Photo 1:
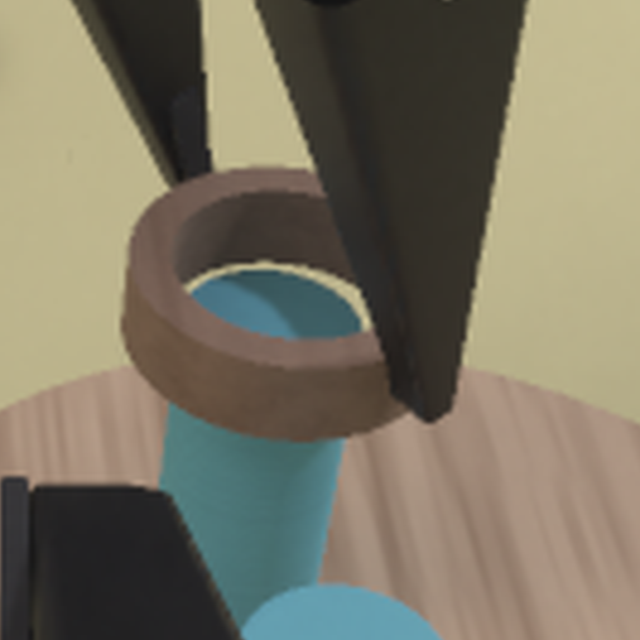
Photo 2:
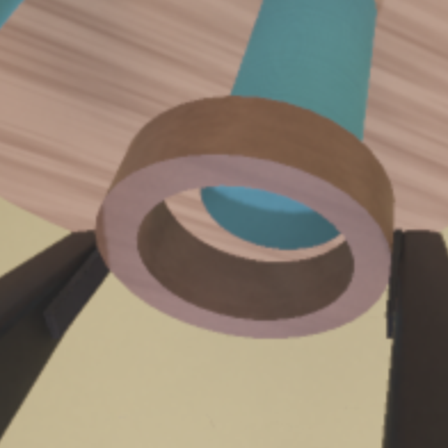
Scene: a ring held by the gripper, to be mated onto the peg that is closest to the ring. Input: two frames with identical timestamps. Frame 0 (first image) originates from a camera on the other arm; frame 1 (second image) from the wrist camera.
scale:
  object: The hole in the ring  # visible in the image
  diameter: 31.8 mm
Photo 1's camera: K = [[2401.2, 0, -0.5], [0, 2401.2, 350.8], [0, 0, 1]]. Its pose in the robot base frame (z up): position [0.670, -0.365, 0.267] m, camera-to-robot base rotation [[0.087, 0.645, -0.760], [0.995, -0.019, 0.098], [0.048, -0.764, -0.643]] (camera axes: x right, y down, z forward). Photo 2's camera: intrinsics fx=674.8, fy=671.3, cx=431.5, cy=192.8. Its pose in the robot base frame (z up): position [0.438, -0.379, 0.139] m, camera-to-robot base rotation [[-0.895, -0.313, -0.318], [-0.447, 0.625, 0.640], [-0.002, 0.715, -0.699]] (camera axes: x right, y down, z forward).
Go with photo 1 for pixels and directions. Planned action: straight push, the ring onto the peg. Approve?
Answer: Yes. It's lined up and straight, so push it straight on.
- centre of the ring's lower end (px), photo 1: [280, 335]
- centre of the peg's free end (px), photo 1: [271, 326]
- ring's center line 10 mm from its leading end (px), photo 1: [289, 277]
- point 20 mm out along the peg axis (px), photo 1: [290, 207]
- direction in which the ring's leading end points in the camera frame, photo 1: [-0.05, 0.76, 0.64]
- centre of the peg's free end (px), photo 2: [278, 201]
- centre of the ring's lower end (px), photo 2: [262, 200]
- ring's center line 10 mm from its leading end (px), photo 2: [251, 247]
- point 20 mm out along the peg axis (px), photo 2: [255, 302]
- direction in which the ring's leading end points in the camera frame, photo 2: [0.00, -0.71, 0.70]
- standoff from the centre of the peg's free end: 0.2 mm
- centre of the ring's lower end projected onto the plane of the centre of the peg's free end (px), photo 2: [262, 199]
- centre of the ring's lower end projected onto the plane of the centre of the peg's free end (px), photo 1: [280, 337]
